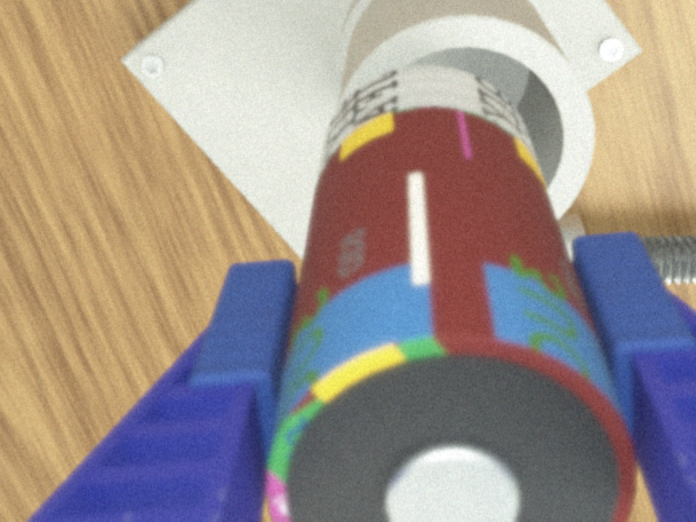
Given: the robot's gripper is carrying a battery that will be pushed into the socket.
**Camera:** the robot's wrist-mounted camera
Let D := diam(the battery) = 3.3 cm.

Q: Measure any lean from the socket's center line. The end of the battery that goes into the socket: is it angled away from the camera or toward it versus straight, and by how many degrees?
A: Toward the camera, 3°
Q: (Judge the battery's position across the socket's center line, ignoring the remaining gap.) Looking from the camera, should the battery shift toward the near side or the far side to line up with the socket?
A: Far side
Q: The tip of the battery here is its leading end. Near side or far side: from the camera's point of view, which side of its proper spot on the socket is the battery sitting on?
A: Near side
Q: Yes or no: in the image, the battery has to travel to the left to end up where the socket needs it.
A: No
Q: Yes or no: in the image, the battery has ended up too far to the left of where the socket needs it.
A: Yes
